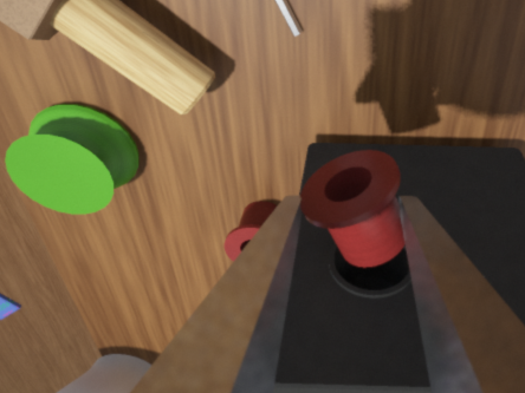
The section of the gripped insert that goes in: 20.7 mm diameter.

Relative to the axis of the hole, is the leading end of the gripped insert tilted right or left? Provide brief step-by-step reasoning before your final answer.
Leading end at [374, 237]
20 mm back along its center line: [349, 187]
If it were straight, that would be at [377, 184]
The difference has a component of 27.6 px left
At about 3.77 px/mm, that's 27.6 / 3.77 = 7.3 mm
Its tail end leans asin(7.3 / 20) = 21° that way, so its leading end points right
Final answer: Right
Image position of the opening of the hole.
[372, 258]
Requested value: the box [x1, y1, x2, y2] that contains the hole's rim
[334, 230, 411, 290]
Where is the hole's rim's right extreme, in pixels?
[411, 260]
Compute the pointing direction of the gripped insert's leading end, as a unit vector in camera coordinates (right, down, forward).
[0.35, 0.79, 0.51]
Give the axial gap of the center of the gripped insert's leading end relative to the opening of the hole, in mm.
8.7 mm
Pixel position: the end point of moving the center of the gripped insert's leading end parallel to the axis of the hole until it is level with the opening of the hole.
[373, 258]
